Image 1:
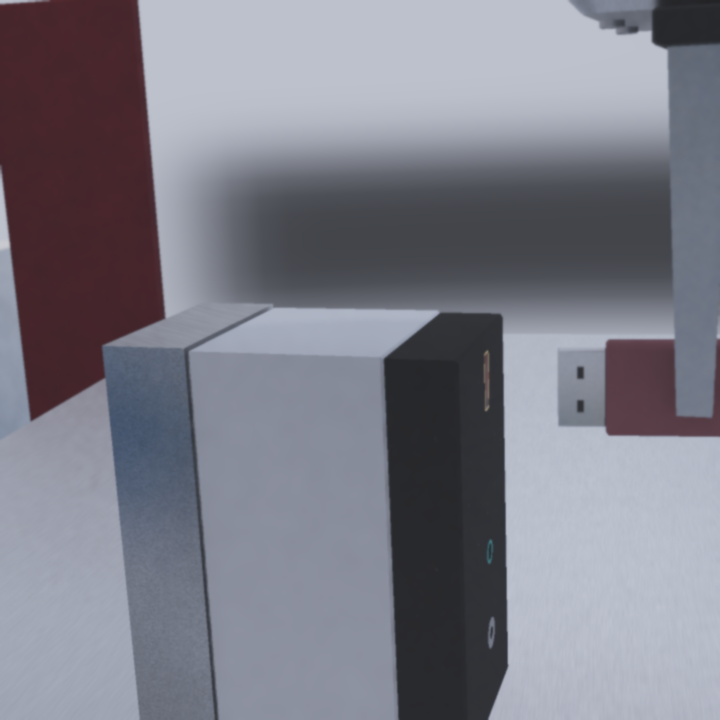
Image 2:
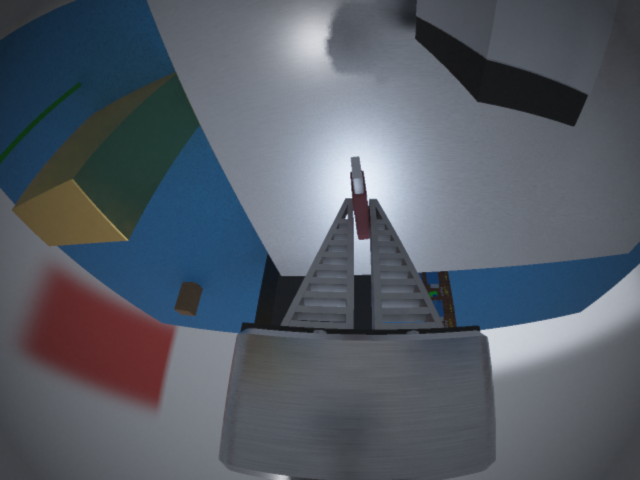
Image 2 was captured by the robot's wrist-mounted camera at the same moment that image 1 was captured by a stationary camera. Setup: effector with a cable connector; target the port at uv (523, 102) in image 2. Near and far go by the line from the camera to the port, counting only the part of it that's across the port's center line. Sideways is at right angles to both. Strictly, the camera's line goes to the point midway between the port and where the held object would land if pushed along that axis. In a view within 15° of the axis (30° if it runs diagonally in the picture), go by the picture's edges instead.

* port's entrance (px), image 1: (486, 380)
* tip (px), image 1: (557, 387)
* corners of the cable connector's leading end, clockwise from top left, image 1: (557, 347), (558, 422), (557, 427), (557, 351)
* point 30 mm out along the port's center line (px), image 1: (582, 384)
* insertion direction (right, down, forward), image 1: [-0.95, -0.03, 0.31]
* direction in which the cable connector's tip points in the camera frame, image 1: [-0.98, 0.00, 0.19]
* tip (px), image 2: (356, 166)
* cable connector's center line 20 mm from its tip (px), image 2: (359, 195)
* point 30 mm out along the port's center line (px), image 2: (507, 144)
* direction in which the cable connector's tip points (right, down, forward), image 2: [-0.19, -0.58, -0.79]
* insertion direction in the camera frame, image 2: [-0.06, -0.59, -0.81]
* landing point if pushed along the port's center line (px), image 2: (357, 99)
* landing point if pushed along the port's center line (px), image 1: (403, 381)
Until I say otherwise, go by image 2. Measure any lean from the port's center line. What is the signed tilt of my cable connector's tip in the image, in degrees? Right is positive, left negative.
-6°
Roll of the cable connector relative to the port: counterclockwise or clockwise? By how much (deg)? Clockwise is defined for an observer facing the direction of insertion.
clockwise, 3°
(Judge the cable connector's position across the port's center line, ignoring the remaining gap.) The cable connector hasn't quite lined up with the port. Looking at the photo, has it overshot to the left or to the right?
It has overshot to the left.
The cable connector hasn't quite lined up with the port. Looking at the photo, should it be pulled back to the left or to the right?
It should be pulled back to the right.
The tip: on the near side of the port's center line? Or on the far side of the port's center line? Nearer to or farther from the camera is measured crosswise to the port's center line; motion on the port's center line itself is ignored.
near side
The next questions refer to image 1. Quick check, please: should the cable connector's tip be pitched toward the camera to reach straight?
No
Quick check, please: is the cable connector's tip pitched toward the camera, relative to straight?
Yes
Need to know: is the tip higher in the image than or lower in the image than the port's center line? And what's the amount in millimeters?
lower, 1.0 mm
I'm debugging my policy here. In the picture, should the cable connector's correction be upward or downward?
Upward
